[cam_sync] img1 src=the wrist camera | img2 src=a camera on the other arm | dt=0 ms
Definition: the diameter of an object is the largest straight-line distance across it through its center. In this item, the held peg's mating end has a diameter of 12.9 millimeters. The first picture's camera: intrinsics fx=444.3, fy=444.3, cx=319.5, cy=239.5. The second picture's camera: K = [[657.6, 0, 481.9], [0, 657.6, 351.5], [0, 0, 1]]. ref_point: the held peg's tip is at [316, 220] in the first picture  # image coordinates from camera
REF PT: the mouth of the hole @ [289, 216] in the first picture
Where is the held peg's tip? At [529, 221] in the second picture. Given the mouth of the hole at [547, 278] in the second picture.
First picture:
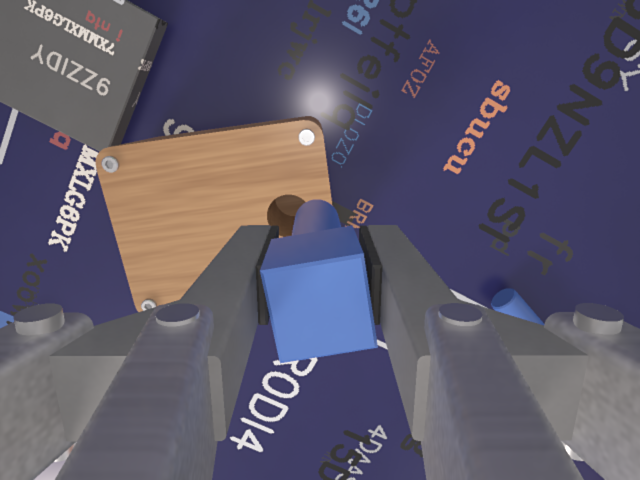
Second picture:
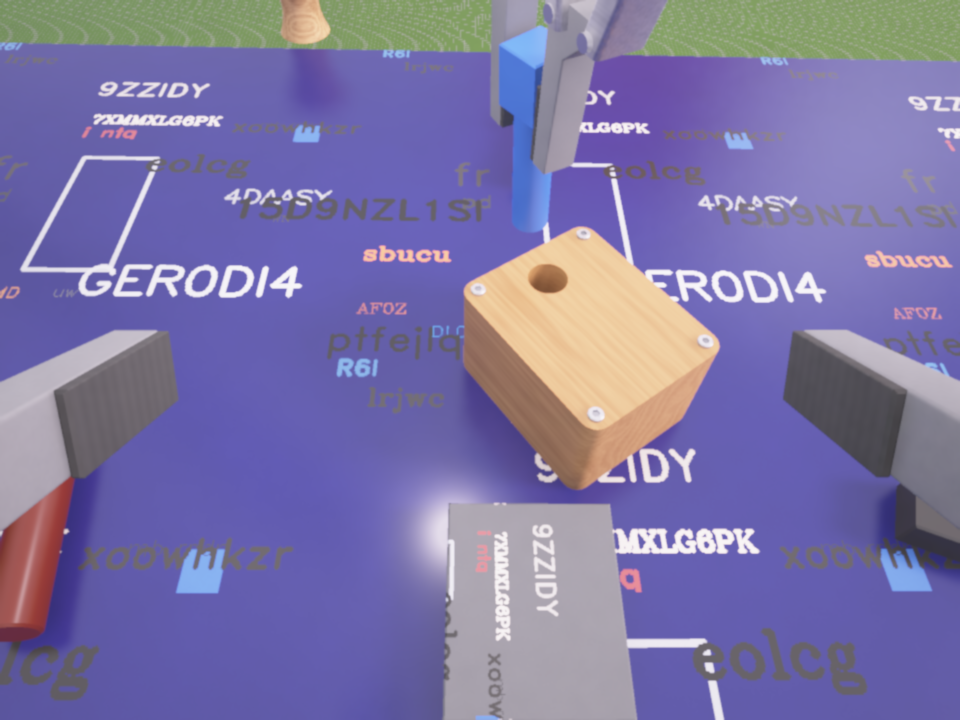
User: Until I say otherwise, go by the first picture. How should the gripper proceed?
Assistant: Tilt the held peg's tail end 3° toward the bottom of the picture, pivoting on its tip. Shift the held peg 9.8 mm to the left and 4.6 mm toward the bottom of the picture. Then slide it straight in.

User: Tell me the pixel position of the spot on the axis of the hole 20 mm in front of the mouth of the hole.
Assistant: [284, 232]

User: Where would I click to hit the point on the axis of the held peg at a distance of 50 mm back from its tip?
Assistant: [319, 276]

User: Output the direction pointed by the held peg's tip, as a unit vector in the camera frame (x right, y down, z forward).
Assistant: [-0.02, -0.25, 0.97]

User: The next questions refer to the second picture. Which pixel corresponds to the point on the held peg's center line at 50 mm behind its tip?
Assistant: [535, 97]

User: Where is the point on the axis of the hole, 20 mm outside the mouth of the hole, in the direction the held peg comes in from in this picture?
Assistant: [553, 240]

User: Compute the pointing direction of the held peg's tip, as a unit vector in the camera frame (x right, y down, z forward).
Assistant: [0.02, 0.58, 0.81]

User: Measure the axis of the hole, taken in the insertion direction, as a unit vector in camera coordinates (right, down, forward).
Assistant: [-0.03, 0.59, 0.81]

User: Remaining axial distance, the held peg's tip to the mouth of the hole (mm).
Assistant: 23.1 mm

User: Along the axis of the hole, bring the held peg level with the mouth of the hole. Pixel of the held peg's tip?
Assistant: [524, 265]

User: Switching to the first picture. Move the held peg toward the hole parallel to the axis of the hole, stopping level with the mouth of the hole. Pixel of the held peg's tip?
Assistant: [317, 203]
